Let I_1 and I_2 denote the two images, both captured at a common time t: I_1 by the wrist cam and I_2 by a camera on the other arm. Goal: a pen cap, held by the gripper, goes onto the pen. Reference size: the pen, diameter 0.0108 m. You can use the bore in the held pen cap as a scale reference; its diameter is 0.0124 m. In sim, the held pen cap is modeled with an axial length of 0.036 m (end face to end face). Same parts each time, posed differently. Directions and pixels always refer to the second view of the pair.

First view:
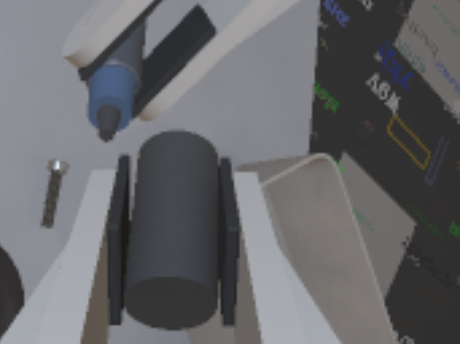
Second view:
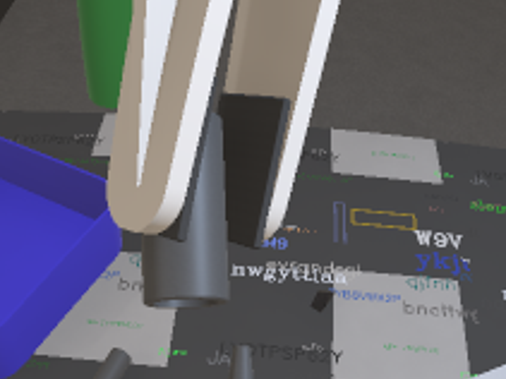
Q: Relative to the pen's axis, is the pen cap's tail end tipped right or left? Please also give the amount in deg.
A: left, 4°
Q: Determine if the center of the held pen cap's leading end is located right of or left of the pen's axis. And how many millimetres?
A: left, 11.0 mm
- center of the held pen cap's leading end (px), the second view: (186, 303)
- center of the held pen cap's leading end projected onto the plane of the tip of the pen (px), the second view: (184, 347)

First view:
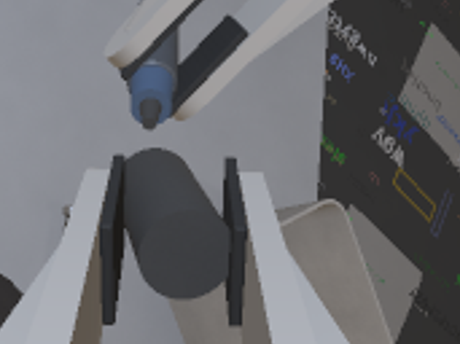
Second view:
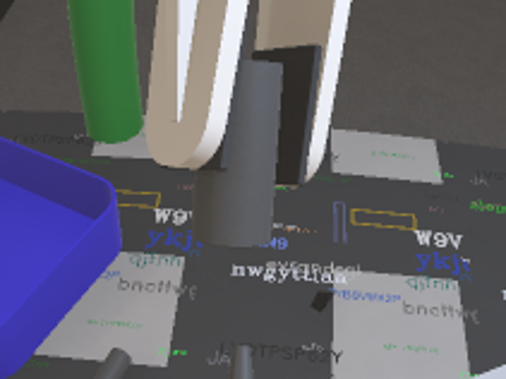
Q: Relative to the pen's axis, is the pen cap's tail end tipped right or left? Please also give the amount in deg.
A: right, 2°
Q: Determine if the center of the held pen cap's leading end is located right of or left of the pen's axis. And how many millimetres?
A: left, 2.8 mm
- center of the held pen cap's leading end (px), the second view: (230, 239)
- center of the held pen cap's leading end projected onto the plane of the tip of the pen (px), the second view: (228, 345)
